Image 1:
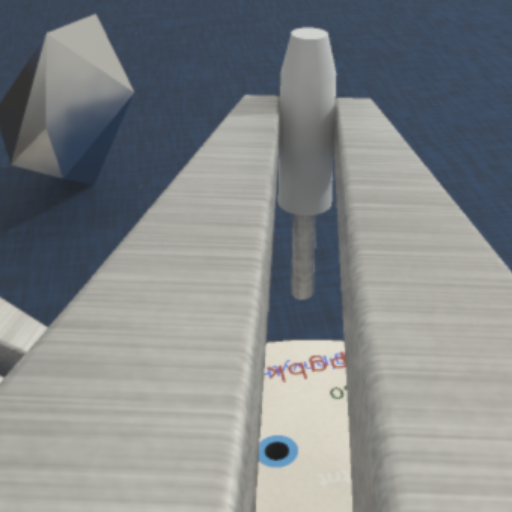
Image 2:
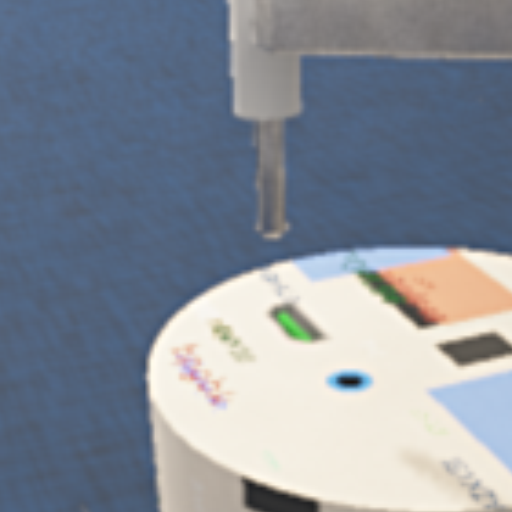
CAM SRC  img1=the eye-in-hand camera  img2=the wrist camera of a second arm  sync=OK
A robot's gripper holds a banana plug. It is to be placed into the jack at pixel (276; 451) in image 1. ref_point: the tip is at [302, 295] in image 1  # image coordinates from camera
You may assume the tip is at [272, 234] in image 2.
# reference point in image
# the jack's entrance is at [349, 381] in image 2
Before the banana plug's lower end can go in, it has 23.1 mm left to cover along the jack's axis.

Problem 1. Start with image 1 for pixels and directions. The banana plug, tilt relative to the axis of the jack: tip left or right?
Left
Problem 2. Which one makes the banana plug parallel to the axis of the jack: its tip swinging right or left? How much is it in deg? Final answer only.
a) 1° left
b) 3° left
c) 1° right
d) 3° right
d
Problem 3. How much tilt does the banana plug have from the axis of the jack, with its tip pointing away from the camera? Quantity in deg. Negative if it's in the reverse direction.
0
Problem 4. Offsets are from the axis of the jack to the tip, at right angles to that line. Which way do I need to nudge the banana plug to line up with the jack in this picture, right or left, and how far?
Left, 5.3 mm
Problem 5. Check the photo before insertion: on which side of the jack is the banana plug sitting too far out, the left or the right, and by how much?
The right, 5.3 mm
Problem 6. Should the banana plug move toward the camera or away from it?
toward
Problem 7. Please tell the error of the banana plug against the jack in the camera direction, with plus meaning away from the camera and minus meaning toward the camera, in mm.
+10.1 mm
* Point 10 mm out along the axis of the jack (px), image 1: [274, 400]
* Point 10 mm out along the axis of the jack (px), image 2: [349, 322]
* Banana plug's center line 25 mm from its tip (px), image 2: [266, 60]
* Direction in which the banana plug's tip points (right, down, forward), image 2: [0.04, 0.90, 0.43]
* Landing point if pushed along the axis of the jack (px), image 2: [276, 373]
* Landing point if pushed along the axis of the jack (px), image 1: [305, 408]
